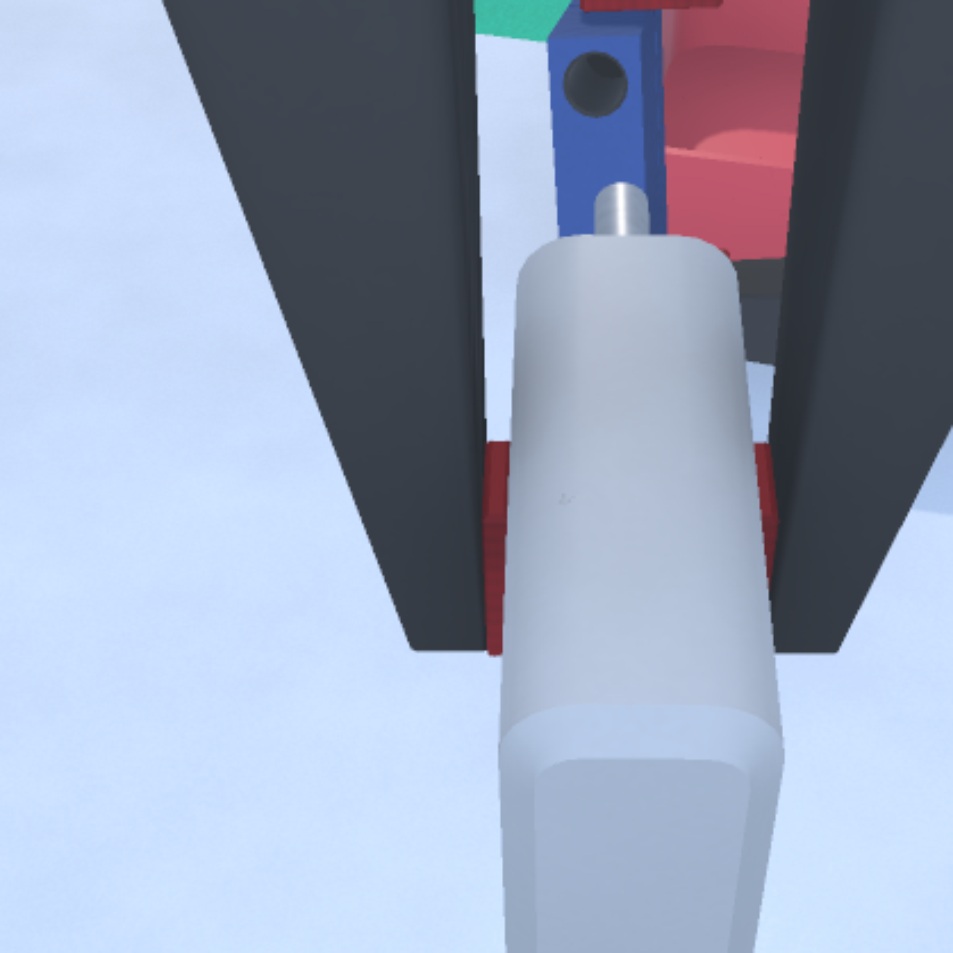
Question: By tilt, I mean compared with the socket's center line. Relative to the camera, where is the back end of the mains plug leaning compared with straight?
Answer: Away from the camera

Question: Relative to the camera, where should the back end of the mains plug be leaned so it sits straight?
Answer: Toward the camera

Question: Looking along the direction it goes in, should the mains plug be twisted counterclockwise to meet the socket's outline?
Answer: Yes.

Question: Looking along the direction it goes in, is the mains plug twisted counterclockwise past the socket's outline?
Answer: No.

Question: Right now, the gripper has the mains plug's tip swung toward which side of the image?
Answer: Left

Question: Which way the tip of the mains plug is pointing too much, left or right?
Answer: It points too much to the left.

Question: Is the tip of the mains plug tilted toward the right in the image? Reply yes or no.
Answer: no

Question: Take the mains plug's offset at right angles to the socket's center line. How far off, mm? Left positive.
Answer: -5 mm

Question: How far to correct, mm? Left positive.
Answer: 5 mm

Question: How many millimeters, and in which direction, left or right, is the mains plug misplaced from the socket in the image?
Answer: 5 mm, right
